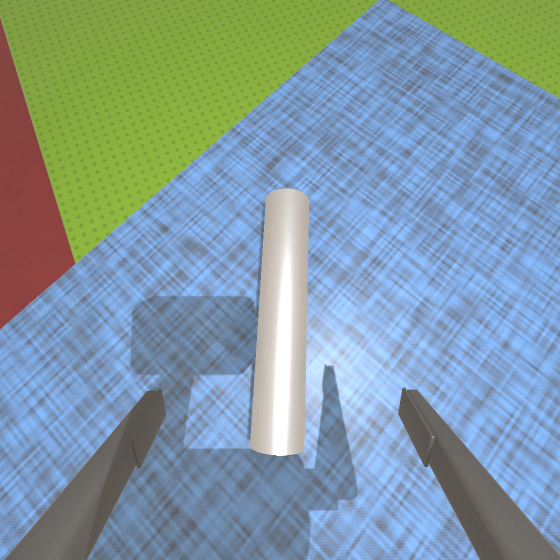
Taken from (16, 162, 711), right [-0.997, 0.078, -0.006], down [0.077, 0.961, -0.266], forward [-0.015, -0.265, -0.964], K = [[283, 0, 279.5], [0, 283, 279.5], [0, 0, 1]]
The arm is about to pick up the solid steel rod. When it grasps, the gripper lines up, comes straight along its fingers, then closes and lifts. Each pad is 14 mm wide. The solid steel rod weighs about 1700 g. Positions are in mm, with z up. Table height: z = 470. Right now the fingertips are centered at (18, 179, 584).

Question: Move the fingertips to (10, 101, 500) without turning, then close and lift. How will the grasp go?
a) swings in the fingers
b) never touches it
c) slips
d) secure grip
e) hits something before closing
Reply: c
